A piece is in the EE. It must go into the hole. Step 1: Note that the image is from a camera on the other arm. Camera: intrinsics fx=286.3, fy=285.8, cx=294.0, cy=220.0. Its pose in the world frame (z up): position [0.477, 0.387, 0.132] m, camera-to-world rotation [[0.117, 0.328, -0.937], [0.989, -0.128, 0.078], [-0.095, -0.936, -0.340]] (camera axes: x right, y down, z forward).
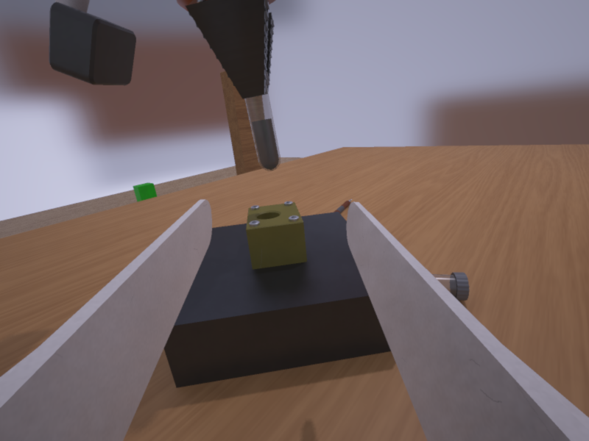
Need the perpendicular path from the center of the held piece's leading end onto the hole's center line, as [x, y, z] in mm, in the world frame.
[7.1, -6.5, 0.0]

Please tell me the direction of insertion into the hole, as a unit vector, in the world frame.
[0.00, 0.00, -1.00]

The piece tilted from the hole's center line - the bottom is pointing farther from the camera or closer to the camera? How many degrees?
farther, 1 degree

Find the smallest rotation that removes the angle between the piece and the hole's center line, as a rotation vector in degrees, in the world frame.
[-5, -1, 0]

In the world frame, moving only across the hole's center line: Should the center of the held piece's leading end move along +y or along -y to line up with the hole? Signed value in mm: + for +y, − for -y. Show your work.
Move right ≈ -6.4 mm, along [0.01, 1.00, 0.00]
Move farther from the camera ≈ -7.1 mm, along [-1.00, 0.01, 0.00]
y: -6.4 × 1.0 + -7.1 × 0.01 = -6.5 mm
So: -6.5

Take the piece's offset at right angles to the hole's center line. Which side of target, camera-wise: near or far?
Far.

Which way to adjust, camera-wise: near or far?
Near.

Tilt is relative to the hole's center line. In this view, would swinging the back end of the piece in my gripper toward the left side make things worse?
Yes

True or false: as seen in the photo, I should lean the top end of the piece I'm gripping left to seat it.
False

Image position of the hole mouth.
[268, 214]

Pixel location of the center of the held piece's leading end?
[271, 170]

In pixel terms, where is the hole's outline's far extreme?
[267, 211]

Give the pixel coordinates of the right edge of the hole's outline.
[279, 213]

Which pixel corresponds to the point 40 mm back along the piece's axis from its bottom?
[259, 109]

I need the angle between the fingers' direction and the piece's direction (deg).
3 degrees

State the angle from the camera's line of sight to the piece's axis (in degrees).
79 degrees

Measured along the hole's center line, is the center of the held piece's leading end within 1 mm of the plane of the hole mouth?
no

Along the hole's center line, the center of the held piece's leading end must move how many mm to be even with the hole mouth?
29.5 mm

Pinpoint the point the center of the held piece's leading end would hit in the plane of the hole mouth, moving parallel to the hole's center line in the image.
[276, 210]

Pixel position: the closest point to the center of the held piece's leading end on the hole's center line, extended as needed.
[262, 173]

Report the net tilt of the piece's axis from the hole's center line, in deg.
5 degrees
